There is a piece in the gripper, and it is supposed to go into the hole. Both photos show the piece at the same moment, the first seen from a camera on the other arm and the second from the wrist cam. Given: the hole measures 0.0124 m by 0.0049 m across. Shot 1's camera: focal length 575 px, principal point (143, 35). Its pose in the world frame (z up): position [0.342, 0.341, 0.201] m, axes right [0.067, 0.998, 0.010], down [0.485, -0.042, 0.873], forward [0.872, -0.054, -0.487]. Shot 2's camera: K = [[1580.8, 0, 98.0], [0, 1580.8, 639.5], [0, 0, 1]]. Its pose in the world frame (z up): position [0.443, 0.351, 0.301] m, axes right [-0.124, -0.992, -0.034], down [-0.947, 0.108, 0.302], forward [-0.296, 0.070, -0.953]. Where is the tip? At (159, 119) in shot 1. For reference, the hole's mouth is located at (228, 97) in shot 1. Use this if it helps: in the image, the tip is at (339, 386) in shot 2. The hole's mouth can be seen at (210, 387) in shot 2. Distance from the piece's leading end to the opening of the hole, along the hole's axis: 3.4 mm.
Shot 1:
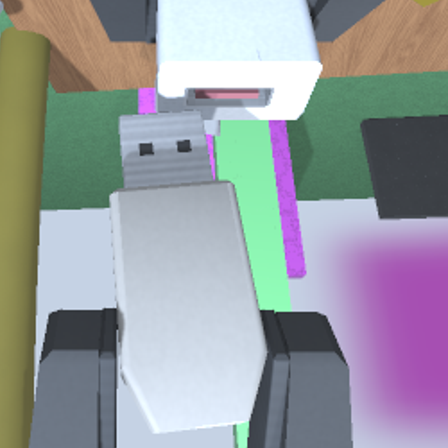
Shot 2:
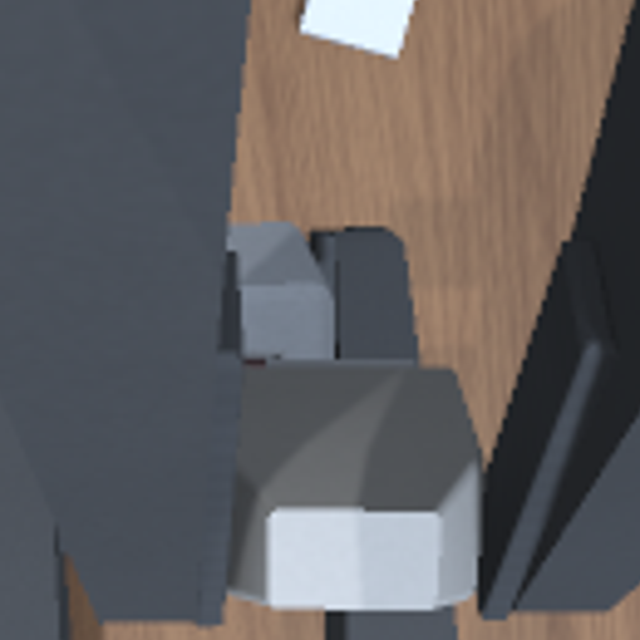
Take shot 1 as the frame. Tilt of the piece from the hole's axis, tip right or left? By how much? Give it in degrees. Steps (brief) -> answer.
Tip at (159, 119)
30 mm back along its center line: (189, 346)
If it were straight, that would be at (164, 346)
The difference has a component of 24.7 px right
At about 8.59 px/mm, that's 24.7 / 8.59 = 2.9 mm
Its back end leans asin(2.9 / 30) = 6° that way, so its tip points left
So: 6° left

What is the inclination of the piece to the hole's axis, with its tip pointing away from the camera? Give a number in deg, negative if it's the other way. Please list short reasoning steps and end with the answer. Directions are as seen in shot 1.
If it were straight, the piece would be seen about 61° from end-on
It's seen about 62° from end-on
Its back end leans 62 - 61 = 1° away from the camera, so its tip points toward the camera
So: -1
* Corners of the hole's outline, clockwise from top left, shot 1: (188, 88), (272, 88), (266, 105), (186, 105)
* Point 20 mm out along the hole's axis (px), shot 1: (242, 229)
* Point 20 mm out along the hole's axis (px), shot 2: (223, 468)
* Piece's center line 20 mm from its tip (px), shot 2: (345, 465)
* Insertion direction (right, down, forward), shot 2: [0.02, -0.44, 0.90]
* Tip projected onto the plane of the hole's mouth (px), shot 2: (334, 374)
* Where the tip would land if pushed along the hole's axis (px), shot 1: (159, 99)
